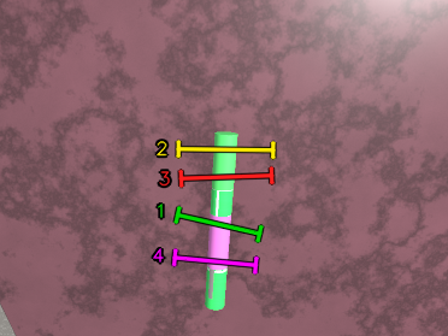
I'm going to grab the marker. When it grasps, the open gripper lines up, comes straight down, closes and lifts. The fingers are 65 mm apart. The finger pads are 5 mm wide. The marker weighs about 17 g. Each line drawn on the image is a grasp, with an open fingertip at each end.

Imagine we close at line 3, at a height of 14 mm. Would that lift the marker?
No.
